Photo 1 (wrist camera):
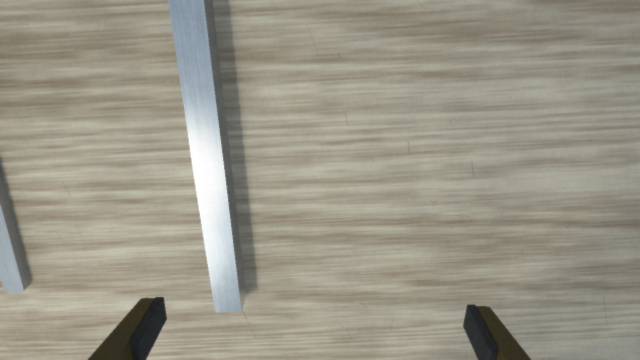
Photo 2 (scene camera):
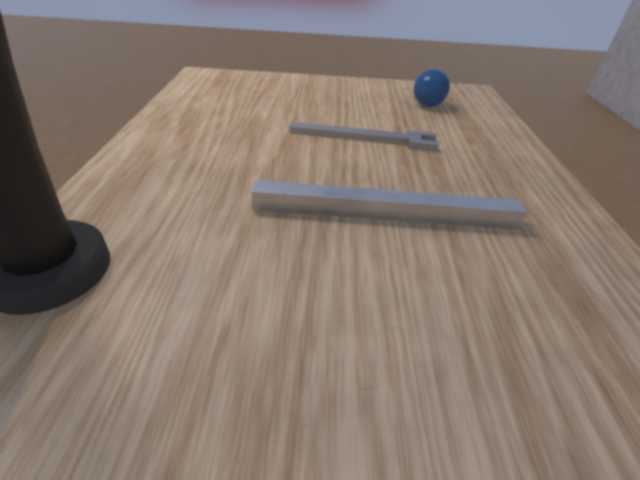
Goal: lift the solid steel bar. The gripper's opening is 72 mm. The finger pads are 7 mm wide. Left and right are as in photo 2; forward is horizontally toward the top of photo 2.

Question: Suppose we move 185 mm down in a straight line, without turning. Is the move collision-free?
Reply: Yes.
